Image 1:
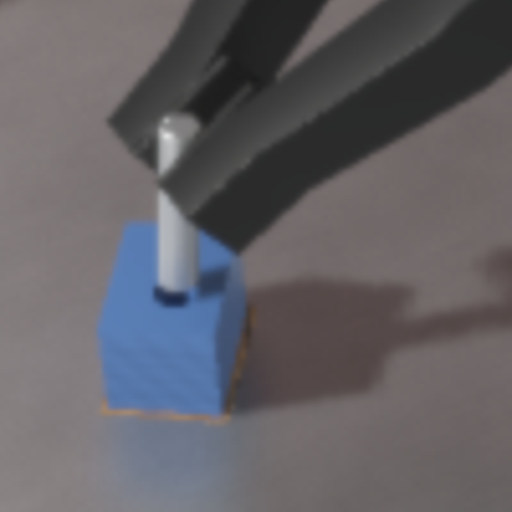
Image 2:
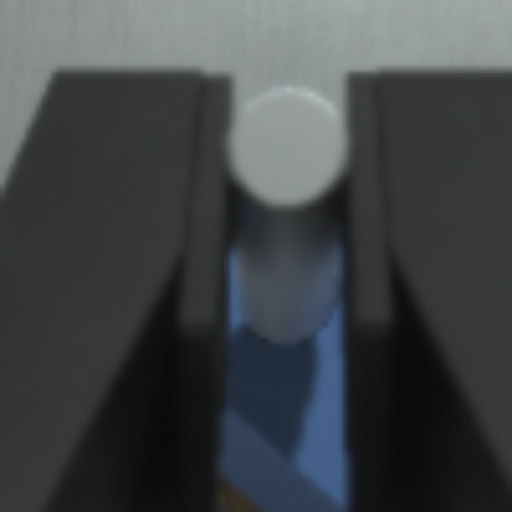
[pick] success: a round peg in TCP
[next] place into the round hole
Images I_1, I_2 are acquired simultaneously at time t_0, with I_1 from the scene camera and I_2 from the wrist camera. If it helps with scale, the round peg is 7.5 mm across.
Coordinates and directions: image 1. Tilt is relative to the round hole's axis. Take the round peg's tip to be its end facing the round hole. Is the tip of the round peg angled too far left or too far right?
Too far left
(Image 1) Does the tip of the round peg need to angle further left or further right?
Further right
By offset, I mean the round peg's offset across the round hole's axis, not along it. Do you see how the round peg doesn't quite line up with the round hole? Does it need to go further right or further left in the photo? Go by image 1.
It needs to go further left.
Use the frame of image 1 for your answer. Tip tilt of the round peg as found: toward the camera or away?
As found, the tip is tilted 2° toward the camera.
